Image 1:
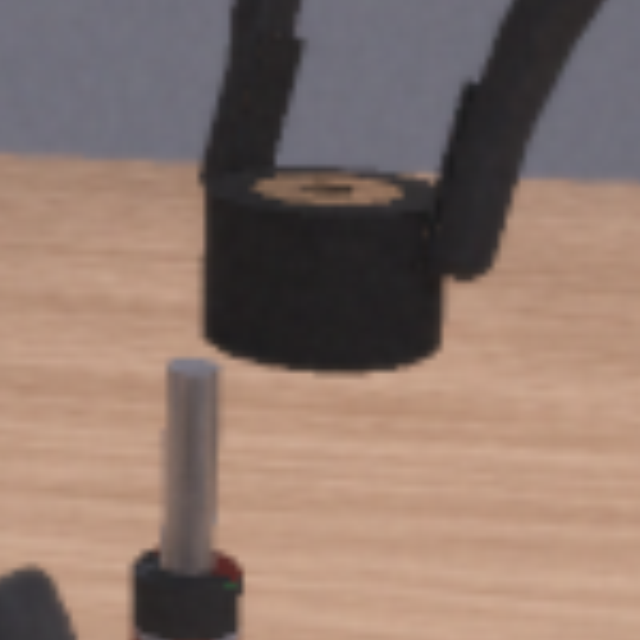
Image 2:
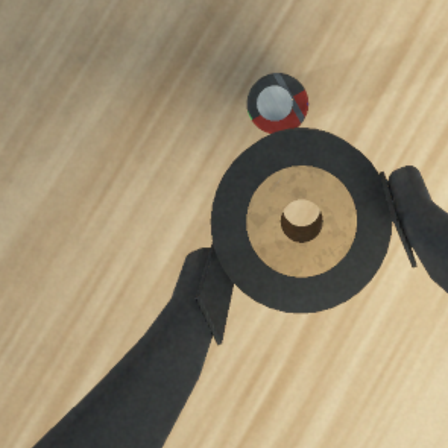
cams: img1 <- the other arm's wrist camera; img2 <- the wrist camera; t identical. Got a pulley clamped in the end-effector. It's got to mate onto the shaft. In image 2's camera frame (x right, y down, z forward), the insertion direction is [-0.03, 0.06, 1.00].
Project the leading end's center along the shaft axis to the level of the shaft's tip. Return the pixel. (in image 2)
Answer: (301, 207)

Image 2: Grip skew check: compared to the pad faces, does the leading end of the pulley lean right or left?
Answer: Left

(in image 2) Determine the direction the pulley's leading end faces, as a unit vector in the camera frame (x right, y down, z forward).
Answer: [-0.03, 0.06, 1.00]

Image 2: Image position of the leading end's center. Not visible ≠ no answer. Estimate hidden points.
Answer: (301, 207)

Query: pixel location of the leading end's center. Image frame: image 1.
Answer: (319, 340)

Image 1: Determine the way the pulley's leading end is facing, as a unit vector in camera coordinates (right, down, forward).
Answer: [0.00, 0.97, 0.24]

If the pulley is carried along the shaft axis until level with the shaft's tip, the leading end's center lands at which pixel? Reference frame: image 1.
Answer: (319, 342)

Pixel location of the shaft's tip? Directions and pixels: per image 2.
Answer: (274, 103)

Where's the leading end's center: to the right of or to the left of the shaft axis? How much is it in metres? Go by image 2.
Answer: Right, 0.0052 m

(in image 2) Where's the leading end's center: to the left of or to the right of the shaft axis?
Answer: Right

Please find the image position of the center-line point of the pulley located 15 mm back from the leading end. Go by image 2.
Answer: (301, 217)

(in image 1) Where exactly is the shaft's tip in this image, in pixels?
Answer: (194, 365)

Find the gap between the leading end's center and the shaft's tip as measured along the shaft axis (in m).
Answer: 0.0002 m

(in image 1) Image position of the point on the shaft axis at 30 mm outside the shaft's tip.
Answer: (203, 121)

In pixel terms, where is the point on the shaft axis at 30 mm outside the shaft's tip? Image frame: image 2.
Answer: (269, 102)

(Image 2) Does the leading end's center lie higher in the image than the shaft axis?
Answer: No

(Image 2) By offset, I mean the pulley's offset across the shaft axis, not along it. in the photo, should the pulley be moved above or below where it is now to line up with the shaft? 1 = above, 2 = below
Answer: 1

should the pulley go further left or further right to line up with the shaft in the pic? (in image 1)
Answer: further left

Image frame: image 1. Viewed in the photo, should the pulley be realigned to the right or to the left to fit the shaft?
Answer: Left
